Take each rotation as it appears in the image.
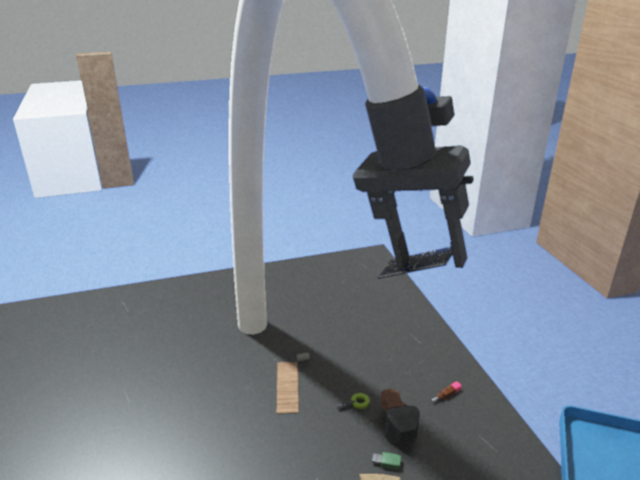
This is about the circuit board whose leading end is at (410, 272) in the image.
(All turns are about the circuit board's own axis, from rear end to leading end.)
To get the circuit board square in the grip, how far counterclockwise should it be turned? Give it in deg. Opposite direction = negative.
-17
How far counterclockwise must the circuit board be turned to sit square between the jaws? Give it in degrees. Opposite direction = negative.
-17
